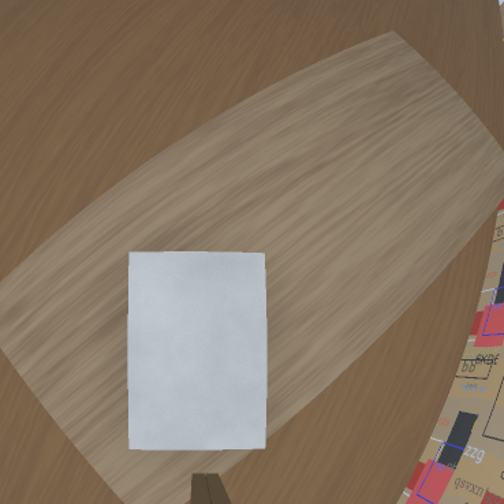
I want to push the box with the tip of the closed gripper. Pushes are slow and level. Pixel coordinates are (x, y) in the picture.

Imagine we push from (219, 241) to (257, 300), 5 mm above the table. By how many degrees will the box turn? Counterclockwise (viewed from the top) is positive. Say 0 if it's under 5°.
-24

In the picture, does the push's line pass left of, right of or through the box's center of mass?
Right of it

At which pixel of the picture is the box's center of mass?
(196, 350)

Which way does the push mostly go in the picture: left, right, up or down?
down
